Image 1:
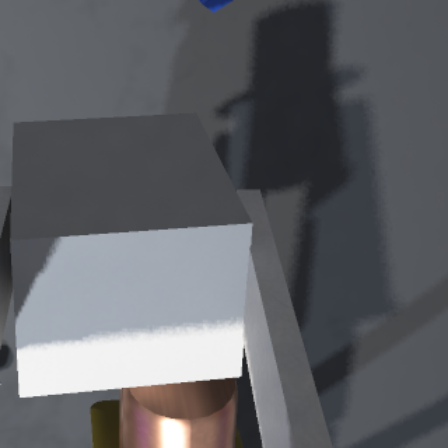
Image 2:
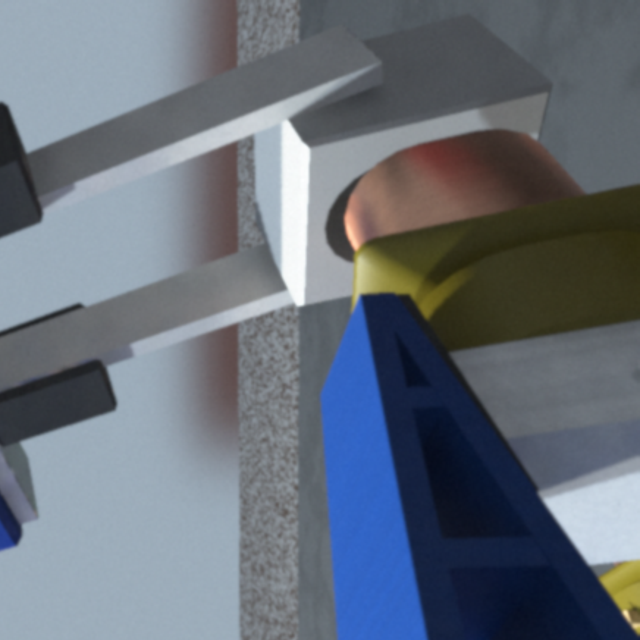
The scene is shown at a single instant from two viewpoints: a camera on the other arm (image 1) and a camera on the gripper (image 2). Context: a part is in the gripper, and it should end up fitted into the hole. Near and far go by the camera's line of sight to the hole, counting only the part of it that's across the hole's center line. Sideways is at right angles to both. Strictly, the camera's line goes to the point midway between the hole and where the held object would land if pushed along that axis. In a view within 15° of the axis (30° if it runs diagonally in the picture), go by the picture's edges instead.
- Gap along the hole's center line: 12.5 mm
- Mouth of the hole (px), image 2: [413, 208]
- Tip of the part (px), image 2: [440, 193]
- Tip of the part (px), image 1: [177, 363]
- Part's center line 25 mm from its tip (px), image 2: [504, 287]

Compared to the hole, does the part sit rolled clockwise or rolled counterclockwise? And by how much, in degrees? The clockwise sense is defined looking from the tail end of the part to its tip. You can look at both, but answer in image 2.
2° counterclockwise

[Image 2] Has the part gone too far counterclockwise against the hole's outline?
Yes
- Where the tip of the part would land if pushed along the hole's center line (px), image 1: [179, 312]

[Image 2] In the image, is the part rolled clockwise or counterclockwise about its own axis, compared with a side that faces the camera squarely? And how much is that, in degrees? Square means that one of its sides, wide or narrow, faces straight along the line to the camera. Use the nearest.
28° clockwise
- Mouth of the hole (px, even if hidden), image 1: [118, 311]

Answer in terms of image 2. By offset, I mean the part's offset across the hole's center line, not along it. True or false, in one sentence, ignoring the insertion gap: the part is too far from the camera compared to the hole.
False, it is not too far from the camera.
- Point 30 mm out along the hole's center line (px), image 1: [118, 428]
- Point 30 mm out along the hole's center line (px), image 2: [490, 310]
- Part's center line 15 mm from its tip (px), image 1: [175, 423]

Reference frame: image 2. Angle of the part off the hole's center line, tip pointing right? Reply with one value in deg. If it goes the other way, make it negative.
3
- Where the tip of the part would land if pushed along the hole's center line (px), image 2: [409, 155]

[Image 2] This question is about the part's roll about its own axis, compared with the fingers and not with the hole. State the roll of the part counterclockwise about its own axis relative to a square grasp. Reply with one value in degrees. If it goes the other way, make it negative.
15

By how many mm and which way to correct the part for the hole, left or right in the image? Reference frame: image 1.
11.7 mm left
